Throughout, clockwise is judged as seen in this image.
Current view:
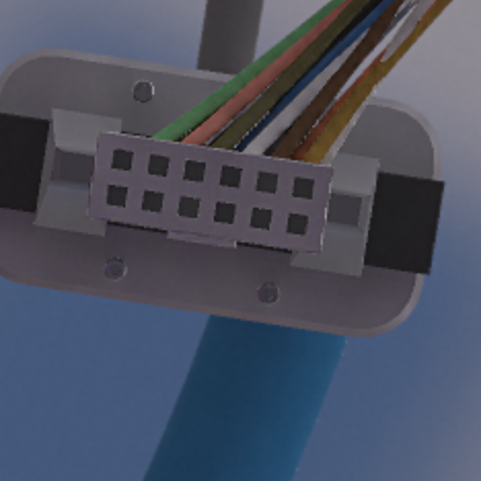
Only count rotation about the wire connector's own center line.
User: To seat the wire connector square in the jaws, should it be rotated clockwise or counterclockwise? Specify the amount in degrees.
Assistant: 0°
